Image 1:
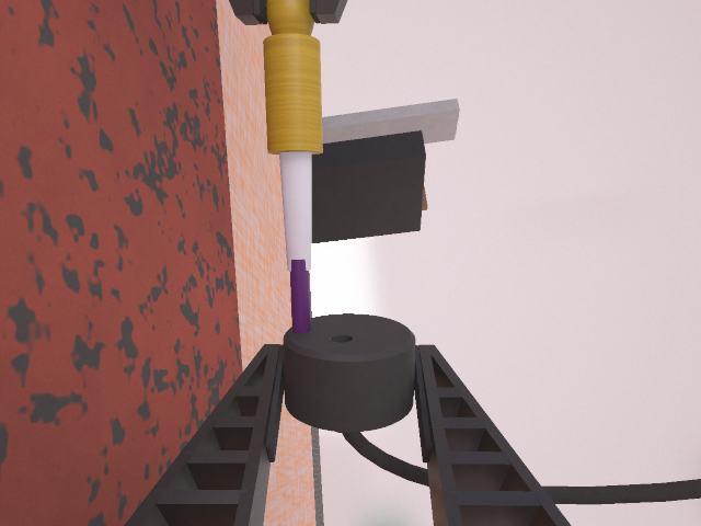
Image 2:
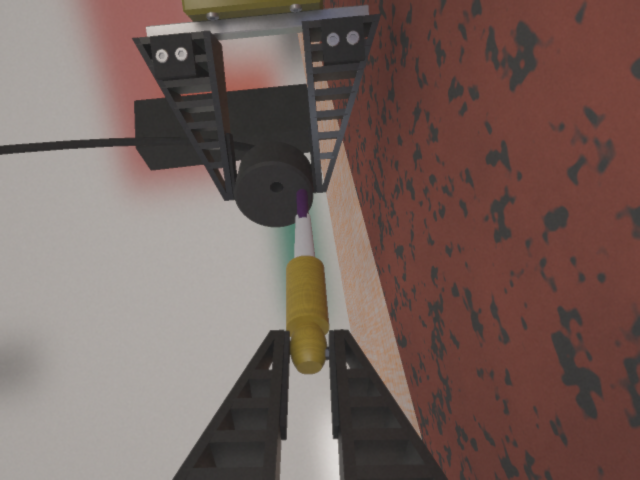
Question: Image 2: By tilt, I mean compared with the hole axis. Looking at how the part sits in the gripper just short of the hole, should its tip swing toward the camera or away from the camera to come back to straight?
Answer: Its tip should swing 3° away from the camera.
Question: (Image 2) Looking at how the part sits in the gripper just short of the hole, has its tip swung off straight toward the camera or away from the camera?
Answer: Its tip has swung 3° toward the camera.
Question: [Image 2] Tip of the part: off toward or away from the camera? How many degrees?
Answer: Toward, 3°
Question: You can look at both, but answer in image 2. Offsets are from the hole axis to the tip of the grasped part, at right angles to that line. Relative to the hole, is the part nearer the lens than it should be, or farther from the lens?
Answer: Farther
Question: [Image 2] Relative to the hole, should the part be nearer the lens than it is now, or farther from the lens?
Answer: Nearer
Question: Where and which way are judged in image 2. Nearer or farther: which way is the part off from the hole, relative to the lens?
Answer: Farther
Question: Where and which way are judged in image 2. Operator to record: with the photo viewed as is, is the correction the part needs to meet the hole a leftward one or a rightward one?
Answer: Leftward
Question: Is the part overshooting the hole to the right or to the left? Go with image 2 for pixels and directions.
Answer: right
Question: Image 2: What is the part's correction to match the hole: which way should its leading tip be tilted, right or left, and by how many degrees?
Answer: Right, 2 degrees
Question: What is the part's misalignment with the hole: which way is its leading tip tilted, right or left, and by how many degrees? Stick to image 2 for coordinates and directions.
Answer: Left, 2 degrees
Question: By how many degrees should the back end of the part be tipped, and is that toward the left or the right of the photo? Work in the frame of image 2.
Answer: 2°, toward the left.
